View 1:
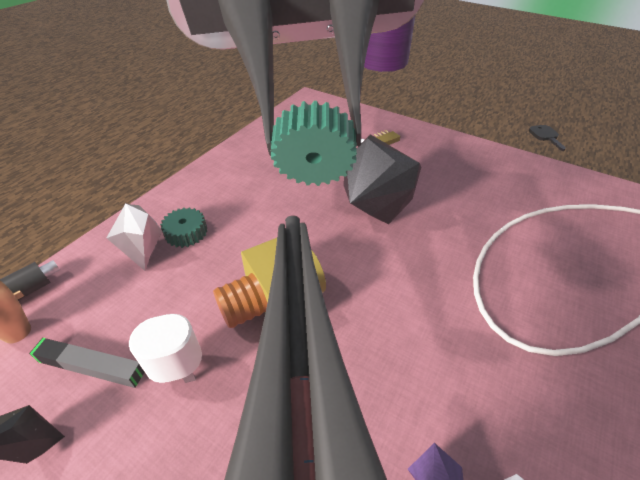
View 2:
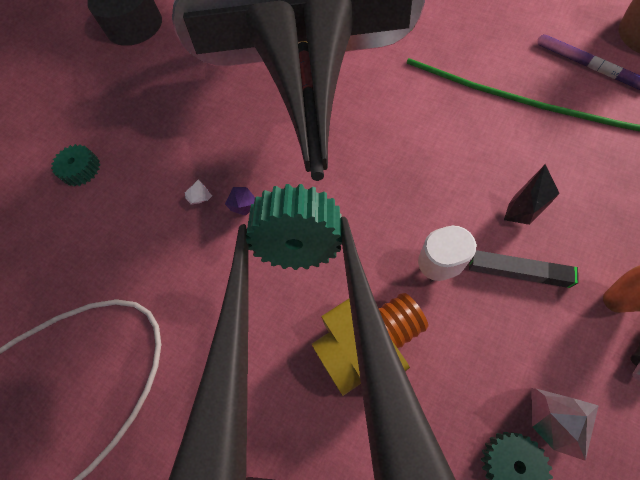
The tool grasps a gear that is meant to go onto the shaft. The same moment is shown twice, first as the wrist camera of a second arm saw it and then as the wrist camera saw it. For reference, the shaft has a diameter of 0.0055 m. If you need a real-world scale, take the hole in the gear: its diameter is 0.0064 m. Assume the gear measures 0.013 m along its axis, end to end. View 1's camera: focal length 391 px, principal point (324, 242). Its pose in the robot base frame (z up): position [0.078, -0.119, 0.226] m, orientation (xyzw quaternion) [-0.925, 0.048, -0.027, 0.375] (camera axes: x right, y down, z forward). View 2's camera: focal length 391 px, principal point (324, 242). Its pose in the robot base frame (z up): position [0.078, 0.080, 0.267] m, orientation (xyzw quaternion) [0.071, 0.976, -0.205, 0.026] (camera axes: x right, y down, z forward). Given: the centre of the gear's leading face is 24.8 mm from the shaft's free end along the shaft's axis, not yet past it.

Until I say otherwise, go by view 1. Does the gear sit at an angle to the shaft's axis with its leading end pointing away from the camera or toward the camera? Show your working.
Leading end at (313, 158)
10 mm back along its center line: (314, 139)
If it were straight, that would be at (312, 140)
The difference has a component of 0.8 px toward the camera
At about 1.91 px/mm, that's 0.8 / 1.91 = 0.4 mm
Its back end leans asin(0.4 / 10) = 2° that way, so its leading end points away from the camera
Answer: Away
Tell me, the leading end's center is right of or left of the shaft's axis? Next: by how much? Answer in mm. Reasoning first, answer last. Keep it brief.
Leading end at (313, 158), shaft at (292, 220)
Gap along the axis ≈ 24.8 mm
Pushed straight on, it lands at (318, 206)
Its miss has a component of 26.7 px right
Scale that way ≈ 2.75 px/mm
Offset = 26.7 / 2.75 = 9.7 mm
Answer: 9.7 mm right
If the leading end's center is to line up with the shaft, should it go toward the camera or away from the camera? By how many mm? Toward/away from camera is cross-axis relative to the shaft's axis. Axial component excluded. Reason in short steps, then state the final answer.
View 1: leading end at (313, 158), shaft at (292, 220)
View 2: leading end at (295, 215), shaft at (317, 176)
Let g be the gap along the axis, d the offset away from view 1's camera, and s the offset to the right in view 1
s ≈ 9.7 mm
In view 1 it looks 23.9 mm out along the axis: 0.79 g - 0.61 d + 0.03 s = 23.9
In view 2 it looks 13.5 mm out along the axis: 0.73 g + 0.69 d = 13.5
Solving: g = 24.8 mm, d = -6.6 mm
Answer: 6.6 mm away
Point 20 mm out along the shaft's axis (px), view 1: (290, 180)
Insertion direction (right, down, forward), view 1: [0.08, 0.82, -0.56]
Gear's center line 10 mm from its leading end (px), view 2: (294, 237)
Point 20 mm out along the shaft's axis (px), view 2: (321, 213)
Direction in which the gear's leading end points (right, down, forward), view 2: [0.00, -0.81, 0.59]
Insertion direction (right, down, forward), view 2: [-0.09, -0.83, 0.55]
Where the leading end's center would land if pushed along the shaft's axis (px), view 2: (292, 167)
